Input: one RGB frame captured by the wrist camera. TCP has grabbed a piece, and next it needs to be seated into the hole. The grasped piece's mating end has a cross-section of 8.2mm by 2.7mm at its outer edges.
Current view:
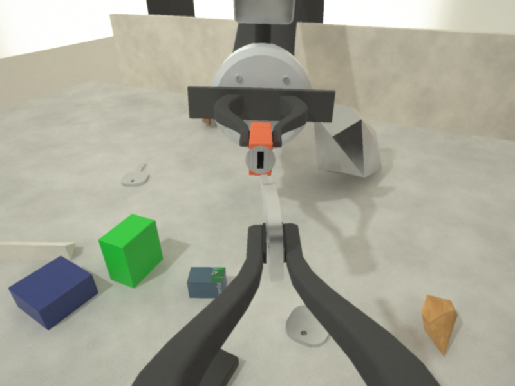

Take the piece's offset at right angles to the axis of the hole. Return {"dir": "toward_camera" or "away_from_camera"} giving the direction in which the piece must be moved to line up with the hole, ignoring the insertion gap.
{"dir": "away_from_camera"}
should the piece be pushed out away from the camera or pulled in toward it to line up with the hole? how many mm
pushed out away from the camera, 1 mm
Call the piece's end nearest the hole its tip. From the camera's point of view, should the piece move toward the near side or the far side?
Toward the far side.
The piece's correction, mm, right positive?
-1 mm
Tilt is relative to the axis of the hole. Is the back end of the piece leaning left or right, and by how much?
Right, 4°
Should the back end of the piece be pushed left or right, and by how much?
Left, 4°
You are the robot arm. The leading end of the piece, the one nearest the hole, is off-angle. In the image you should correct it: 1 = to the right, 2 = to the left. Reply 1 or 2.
1
